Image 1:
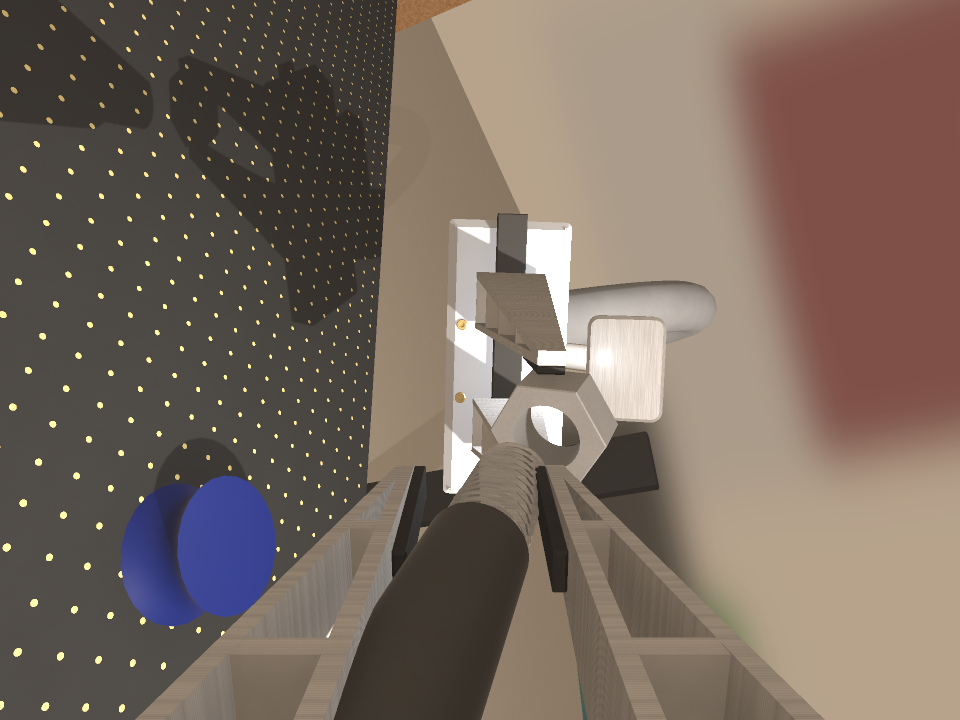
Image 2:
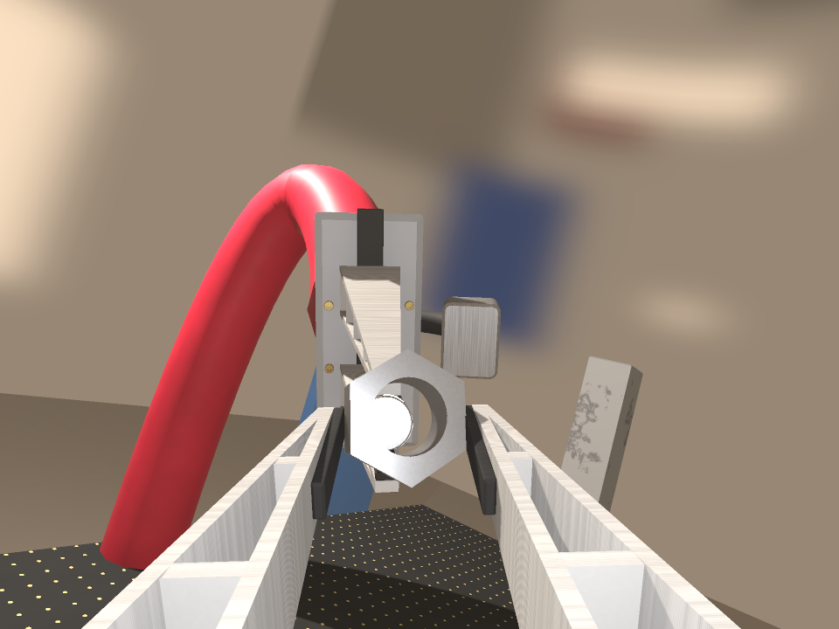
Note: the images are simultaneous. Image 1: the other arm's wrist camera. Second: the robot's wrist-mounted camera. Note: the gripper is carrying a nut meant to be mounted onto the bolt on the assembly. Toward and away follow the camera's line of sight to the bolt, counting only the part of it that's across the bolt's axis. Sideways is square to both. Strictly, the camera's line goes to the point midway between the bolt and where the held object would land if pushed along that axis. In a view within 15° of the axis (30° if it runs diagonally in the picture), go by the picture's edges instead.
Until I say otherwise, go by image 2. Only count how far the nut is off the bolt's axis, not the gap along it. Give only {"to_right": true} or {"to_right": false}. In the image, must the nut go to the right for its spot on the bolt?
{"to_right": false}

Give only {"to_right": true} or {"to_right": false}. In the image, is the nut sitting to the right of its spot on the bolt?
{"to_right": true}

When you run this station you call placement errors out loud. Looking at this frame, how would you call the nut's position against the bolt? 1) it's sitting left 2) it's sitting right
2

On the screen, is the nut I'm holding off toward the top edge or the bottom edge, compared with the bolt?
top

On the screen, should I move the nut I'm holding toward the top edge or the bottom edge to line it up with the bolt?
bottom

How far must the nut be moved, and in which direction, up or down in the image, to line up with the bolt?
4.2 mm down

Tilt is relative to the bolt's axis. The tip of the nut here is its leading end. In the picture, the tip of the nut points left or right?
left

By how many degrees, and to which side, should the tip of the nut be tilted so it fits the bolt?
6° to the right

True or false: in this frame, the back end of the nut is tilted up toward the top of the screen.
True

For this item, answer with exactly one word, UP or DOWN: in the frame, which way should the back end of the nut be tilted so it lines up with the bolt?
DOWN
